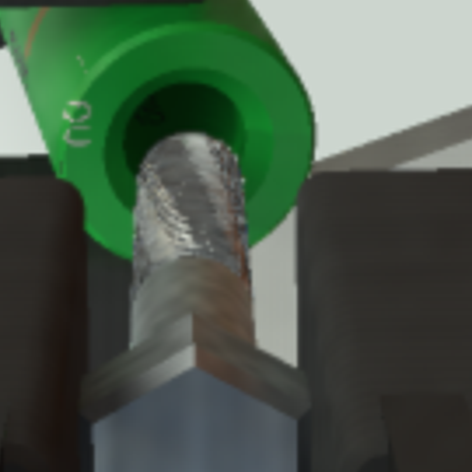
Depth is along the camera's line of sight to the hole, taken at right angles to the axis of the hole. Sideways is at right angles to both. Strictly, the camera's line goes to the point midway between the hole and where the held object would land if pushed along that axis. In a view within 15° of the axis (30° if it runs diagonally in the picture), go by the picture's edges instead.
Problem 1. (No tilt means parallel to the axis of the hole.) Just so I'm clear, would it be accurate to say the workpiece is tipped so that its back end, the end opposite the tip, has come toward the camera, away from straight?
Yes
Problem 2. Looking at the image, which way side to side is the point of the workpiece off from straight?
Right
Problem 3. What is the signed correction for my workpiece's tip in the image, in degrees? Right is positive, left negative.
-6°
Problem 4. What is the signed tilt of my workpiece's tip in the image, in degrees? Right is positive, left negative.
6°
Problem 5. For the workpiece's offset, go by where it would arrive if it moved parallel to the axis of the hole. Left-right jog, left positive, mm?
-0.8 mm
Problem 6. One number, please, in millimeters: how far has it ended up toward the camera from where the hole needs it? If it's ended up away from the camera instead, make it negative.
-1.5 mm
